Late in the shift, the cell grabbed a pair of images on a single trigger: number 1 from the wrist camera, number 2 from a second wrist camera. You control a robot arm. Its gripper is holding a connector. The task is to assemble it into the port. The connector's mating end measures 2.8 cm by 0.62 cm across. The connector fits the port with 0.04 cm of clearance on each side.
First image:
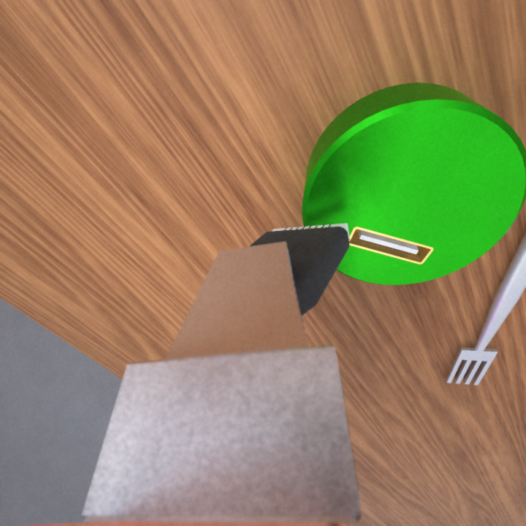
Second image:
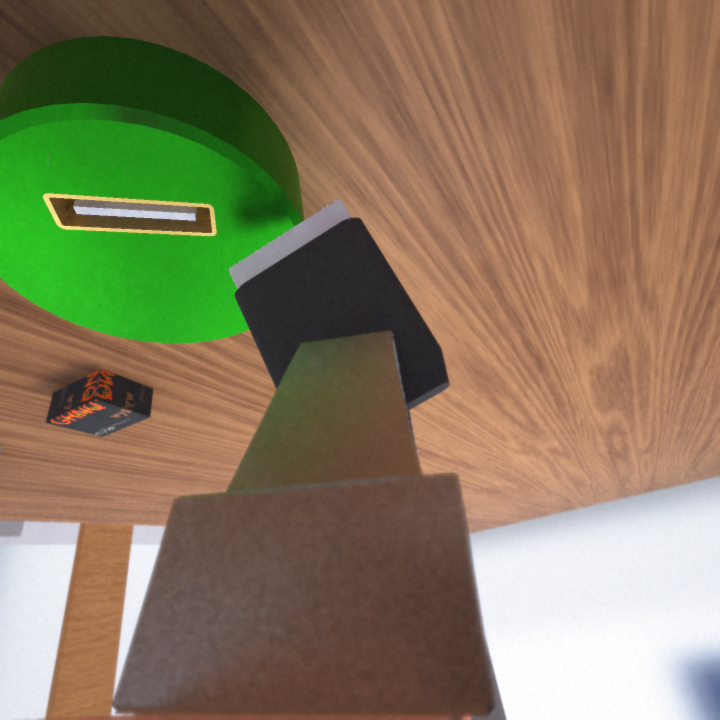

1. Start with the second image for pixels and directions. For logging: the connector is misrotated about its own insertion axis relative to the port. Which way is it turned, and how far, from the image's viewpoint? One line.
counterclockwise 31.3 degrees

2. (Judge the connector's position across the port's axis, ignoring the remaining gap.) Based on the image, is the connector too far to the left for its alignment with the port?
No

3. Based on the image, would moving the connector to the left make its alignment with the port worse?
No

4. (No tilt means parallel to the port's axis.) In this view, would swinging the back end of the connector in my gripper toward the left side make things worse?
No

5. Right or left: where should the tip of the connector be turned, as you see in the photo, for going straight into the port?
right

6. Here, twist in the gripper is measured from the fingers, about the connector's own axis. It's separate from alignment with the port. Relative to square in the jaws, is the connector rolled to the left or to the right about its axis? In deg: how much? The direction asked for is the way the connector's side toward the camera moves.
Left, 13.9 degrees

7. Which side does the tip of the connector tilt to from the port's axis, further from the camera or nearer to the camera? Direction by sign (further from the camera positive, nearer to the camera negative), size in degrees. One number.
-3.0

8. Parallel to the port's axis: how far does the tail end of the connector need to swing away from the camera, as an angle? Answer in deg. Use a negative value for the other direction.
-3.0

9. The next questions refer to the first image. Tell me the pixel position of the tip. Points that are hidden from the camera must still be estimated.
[309, 233]

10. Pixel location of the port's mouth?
[389, 246]

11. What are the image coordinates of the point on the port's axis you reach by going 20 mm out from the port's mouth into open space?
[398, 283]

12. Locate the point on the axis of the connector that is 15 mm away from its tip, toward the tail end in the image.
[294, 251]

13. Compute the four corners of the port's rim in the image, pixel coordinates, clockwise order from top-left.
[356, 228], [431, 249], [420, 262], [348, 242]

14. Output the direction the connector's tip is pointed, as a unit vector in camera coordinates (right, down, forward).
[0.46, -0.44, 0.77]

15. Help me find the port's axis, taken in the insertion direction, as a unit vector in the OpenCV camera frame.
[0.16, -0.63, 0.76]

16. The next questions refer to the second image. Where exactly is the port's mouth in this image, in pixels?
[136, 216]

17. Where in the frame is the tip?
[288, 240]

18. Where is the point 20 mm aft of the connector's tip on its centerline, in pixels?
[327, 314]

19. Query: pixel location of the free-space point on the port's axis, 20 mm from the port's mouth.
[123, 291]

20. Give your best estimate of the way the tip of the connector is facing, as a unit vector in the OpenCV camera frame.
[-0.46, -0.83, 0.31]

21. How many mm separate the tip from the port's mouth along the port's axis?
5.4 mm

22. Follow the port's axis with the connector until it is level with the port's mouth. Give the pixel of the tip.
[286, 223]

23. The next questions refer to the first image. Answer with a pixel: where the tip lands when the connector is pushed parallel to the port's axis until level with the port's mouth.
[310, 225]
